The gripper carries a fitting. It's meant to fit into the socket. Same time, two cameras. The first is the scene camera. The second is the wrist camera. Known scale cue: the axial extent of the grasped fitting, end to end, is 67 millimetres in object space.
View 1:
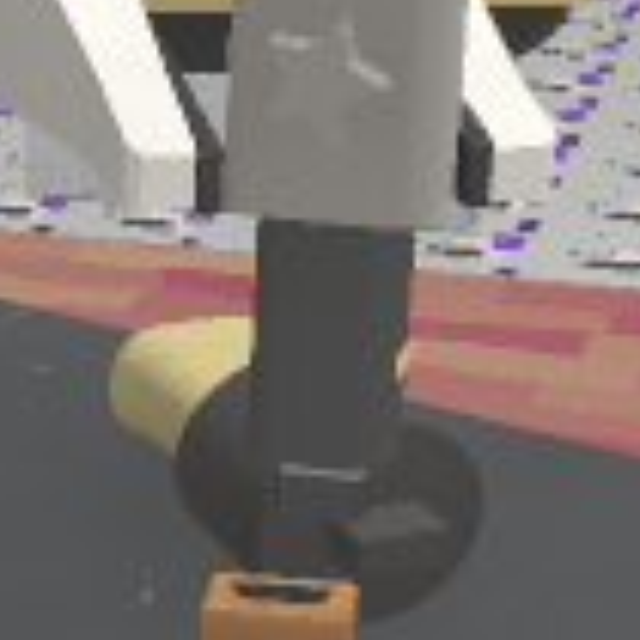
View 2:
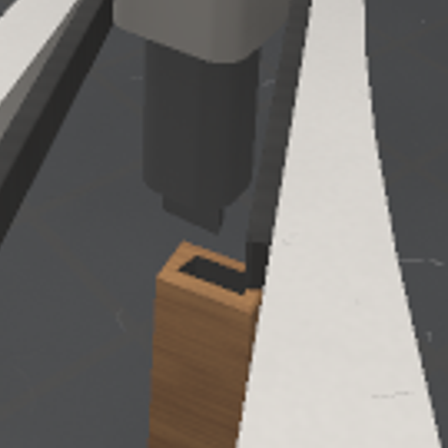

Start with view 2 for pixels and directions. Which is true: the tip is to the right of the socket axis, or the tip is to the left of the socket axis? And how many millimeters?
Left, 2.9 mm
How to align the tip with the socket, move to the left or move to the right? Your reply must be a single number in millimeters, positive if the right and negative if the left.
2.9
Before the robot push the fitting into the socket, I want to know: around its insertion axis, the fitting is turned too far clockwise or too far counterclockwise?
Too far clockwise
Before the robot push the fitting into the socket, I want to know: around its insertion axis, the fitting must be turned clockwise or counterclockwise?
Counterclockwise
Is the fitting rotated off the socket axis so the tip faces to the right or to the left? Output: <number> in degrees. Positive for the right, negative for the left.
1
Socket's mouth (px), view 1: (280, 592)
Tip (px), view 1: (319, 513)
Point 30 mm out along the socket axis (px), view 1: (295, 271)
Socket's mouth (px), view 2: (215, 273)
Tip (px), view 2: (195, 216)
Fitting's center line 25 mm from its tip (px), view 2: (203, 40)
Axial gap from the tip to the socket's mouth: 7.8 mm
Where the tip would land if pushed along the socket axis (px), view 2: (192, 267)
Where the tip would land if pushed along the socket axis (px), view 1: (314, 593)
